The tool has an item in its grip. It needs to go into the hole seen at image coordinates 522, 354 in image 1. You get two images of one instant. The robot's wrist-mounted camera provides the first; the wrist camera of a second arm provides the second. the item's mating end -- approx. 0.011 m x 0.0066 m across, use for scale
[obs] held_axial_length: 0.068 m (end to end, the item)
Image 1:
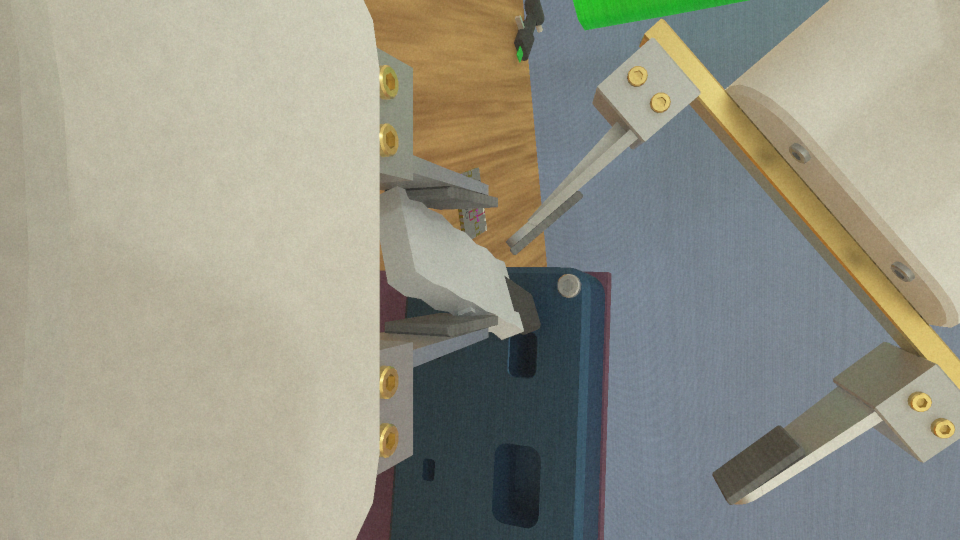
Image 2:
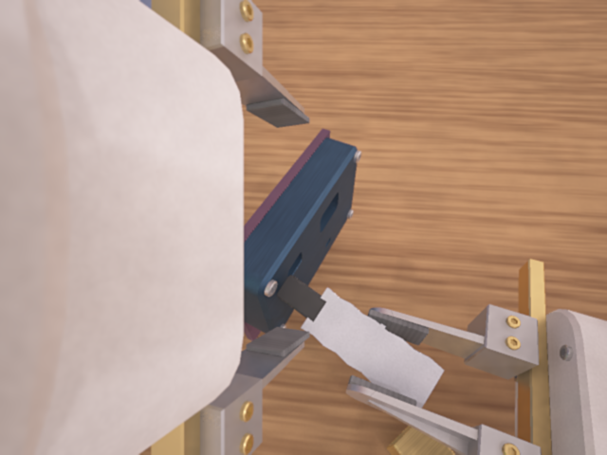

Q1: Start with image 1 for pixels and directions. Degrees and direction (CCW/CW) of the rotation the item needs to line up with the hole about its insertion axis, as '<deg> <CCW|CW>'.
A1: 23 CW
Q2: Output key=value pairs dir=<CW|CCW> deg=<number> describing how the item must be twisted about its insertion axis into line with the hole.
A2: dir=CW deg=23
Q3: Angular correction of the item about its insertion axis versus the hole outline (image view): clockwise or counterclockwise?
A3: clockwise
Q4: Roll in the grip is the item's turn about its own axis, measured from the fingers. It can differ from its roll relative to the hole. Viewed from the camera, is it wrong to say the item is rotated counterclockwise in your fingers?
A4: No
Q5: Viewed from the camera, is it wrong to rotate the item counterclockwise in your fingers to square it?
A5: Yes
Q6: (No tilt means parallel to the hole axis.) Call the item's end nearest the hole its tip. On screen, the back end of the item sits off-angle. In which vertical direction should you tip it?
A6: Down
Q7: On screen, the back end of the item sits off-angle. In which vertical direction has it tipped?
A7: Up
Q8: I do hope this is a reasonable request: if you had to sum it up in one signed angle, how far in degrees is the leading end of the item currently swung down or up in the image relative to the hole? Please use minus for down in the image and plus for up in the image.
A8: -10°
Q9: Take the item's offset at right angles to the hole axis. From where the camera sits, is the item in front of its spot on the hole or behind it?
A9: in front
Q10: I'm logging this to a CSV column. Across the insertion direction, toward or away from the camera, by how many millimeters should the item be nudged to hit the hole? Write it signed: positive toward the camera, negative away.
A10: -1.3
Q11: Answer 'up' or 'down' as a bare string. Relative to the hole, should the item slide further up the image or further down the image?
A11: down
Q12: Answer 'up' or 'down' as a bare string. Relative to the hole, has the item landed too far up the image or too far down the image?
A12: up
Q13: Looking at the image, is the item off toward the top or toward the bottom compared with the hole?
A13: It's off toward the top of the image.
